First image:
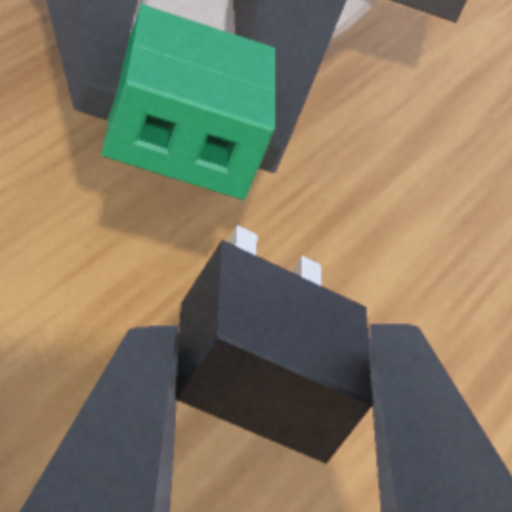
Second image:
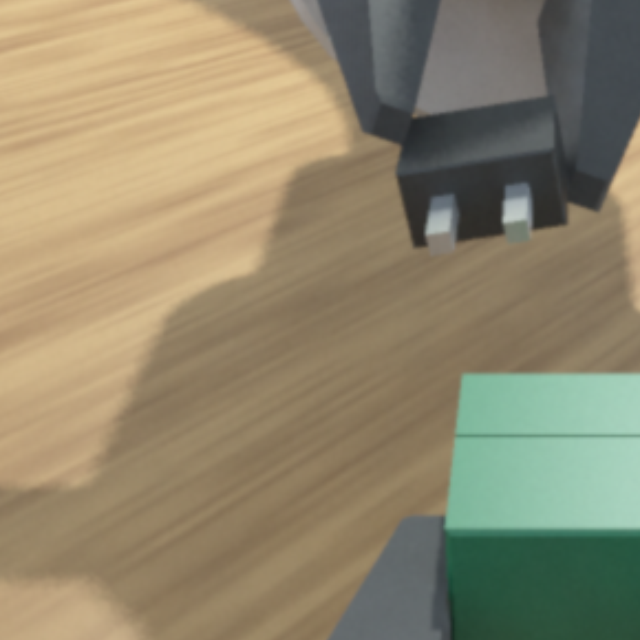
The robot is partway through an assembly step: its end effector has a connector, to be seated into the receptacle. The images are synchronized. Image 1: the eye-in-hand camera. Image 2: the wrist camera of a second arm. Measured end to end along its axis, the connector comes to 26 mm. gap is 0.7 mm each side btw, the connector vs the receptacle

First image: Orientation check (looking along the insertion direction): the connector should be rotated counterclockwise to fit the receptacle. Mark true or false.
True
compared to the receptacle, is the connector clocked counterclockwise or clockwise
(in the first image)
clockwise
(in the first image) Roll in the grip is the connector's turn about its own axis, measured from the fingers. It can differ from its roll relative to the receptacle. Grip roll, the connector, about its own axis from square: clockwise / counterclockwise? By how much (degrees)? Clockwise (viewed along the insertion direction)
Clockwise, 29.9 deg
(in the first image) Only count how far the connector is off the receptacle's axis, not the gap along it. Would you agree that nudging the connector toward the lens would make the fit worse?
Yes
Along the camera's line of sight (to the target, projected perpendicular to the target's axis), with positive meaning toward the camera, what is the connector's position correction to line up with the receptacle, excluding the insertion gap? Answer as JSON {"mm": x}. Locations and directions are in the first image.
{"mm": -2.5}
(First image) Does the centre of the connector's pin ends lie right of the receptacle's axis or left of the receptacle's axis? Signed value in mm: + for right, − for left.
+10.8
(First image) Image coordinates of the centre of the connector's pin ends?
(273, 253)
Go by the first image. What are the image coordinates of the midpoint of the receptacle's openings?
(187, 143)
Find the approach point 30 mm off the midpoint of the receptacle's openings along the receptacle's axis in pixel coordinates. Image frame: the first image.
(172, 277)
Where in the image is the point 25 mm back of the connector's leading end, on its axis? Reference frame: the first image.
(273, 398)
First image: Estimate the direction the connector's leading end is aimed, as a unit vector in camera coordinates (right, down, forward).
[0.01, -0.59, 0.81]
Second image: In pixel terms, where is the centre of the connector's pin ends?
(478, 237)
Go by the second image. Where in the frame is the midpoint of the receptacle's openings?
(573, 427)
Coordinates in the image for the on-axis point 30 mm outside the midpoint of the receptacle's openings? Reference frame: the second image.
(573, 275)
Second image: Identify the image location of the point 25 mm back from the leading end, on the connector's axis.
(487, 144)
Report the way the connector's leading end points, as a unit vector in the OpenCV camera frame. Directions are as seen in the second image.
[0.01, 0.53, -0.85]
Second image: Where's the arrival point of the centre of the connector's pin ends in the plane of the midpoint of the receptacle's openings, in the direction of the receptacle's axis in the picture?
(462, 375)
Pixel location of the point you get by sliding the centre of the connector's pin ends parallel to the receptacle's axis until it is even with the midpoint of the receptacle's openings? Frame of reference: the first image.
(274, 131)
